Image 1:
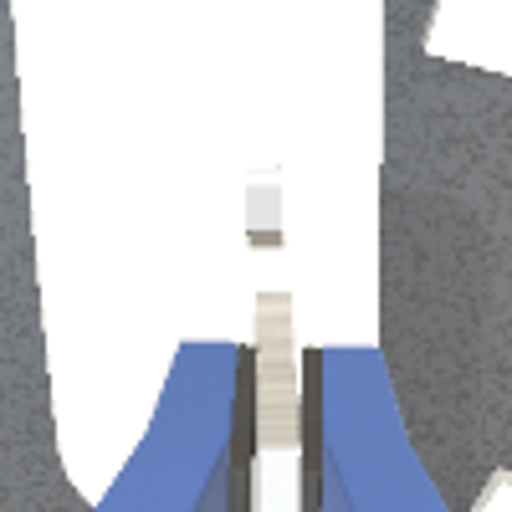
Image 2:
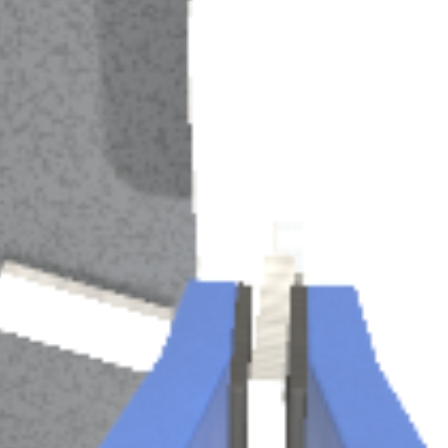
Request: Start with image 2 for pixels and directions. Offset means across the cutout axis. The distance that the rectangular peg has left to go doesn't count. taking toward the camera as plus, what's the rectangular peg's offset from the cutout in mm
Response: +6 mm
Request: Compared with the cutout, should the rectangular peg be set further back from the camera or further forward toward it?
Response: Further back
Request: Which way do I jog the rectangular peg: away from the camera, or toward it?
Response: away
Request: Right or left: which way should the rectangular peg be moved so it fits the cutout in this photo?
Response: right
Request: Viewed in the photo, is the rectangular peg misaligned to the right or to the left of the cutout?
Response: Left
